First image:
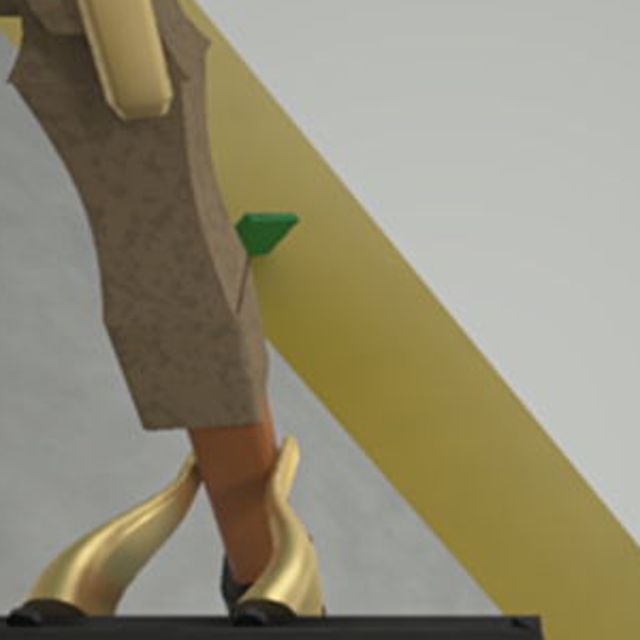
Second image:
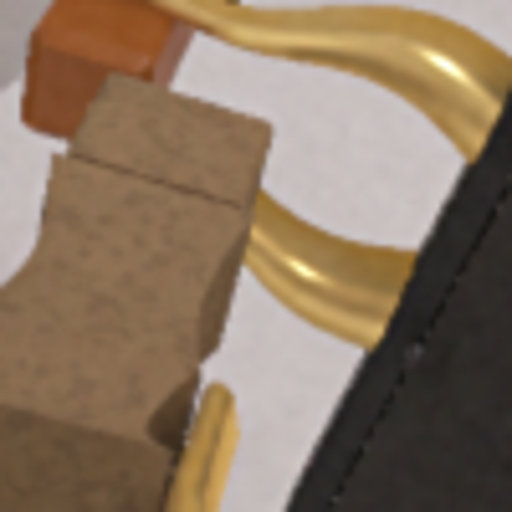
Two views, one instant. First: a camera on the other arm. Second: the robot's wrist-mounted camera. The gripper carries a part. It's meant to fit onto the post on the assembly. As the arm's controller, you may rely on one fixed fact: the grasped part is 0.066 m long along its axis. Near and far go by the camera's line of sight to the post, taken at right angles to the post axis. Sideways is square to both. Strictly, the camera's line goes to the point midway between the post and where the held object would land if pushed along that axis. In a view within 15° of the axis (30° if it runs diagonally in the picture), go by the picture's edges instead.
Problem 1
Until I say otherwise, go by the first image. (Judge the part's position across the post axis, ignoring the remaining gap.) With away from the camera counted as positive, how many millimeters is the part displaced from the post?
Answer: -13.9 mm
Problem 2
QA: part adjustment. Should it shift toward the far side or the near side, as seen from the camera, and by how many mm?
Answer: Far side, 13.9 mm
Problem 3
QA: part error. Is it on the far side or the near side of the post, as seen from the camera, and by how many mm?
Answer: Near side, 13.9 mm
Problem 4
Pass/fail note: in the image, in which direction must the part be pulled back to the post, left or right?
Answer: Right
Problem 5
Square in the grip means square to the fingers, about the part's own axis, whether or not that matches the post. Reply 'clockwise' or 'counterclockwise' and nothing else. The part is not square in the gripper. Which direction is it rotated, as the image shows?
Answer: clockwise
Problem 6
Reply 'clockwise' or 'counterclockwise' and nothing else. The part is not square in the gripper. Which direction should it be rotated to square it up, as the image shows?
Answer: counterclockwise
